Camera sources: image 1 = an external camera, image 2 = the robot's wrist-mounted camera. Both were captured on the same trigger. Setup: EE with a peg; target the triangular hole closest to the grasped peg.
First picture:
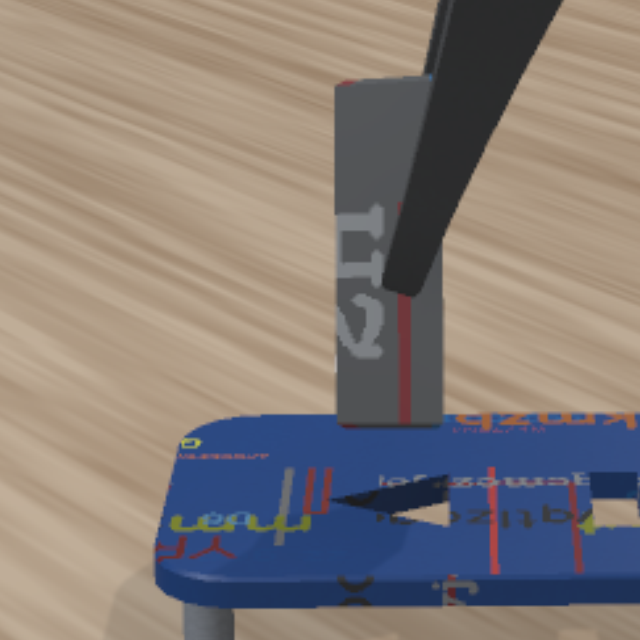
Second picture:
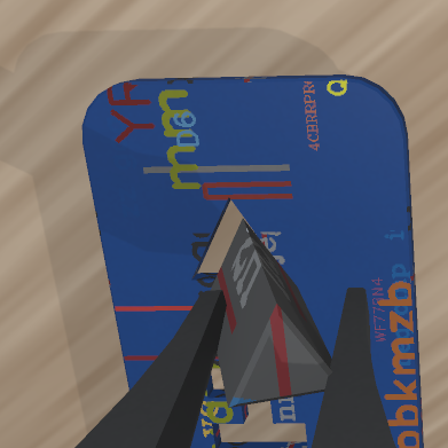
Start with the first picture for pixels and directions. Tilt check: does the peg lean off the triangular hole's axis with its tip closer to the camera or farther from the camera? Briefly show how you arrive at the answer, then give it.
If it were straight, the peg would be seen about 69° from end-on
It's seen about 90° from end-on
Its rear end leans 90 - 69 = 21° farther from the camera, so its tip points closer to the camera
So: closer

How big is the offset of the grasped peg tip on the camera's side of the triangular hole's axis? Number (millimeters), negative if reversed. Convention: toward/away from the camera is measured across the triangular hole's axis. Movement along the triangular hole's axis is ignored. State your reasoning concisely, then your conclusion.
The first picture: tip at (408, 428), triangular hole at (407, 499)
The second picture: tip at (248, 267), triangular hole at (236, 252)
Let g be the gap along the axis, d the offset away from the first picture's camera, and s the offset to the right in the first picture
s ≈ 0.1 mm
In the first picture it looks 7.4 mm out along the axis: 0.93 g + 0.37 d = 7.4
In the second picture it looks 0.5 mm out along the axis: 0.41 g - 0.63 d + 0.66 s = 0.5
Solving: g = 6.5 mm, d = 3.6 mm
So: -3.6
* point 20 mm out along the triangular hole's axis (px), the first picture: (406, 317)
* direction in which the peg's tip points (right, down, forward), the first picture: [0.01, 1.00, -0.03]
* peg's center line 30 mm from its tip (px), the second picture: (277, 346)
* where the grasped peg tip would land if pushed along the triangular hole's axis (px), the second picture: (259, 252)
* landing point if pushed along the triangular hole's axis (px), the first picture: (408, 487)
